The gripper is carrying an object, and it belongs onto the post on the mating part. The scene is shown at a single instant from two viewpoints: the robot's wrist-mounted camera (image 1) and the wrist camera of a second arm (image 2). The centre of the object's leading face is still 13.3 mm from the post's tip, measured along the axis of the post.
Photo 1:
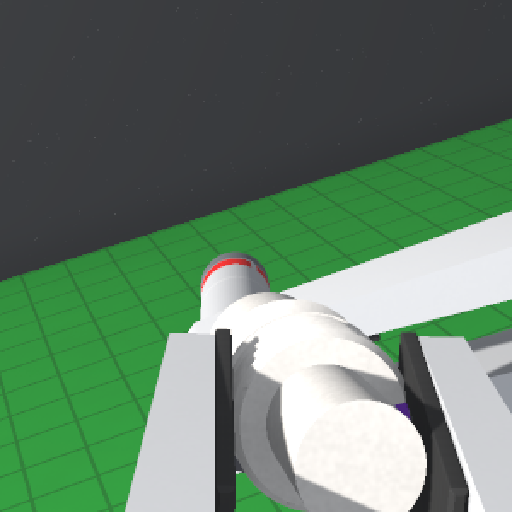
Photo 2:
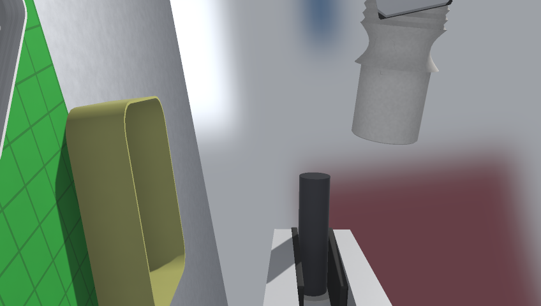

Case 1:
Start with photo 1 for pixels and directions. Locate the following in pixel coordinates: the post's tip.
(247, 445)

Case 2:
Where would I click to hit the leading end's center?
(266, 352)

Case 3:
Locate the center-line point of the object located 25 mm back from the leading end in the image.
(298, 391)

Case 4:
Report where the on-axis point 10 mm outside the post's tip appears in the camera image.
(249, 470)

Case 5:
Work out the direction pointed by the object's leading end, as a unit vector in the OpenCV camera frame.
[-0.15, -0.01, 0.99]

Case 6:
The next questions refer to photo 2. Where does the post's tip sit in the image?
(314, 175)

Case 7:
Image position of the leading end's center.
(384, 135)

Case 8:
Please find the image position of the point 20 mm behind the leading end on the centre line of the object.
(396, 63)

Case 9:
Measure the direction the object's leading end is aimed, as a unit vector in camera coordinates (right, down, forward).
[-0.09, 0.95, 0.31]

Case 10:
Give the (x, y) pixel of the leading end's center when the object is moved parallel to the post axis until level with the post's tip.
(381, 181)

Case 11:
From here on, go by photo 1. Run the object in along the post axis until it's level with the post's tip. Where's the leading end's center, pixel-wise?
(262, 327)

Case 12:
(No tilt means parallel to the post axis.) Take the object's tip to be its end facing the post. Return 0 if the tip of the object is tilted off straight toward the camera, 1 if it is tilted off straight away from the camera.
1

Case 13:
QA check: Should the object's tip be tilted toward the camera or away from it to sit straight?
The tip should be tilted 5° toward the camera.

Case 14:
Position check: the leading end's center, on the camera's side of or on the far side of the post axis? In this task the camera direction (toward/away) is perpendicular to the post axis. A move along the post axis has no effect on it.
camera's side

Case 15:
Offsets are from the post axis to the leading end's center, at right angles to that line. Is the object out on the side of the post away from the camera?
No

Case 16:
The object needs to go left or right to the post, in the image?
Left

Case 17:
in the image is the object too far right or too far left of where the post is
too far right

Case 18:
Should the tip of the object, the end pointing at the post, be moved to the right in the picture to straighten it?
Yes

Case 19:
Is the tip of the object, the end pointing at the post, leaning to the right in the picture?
No
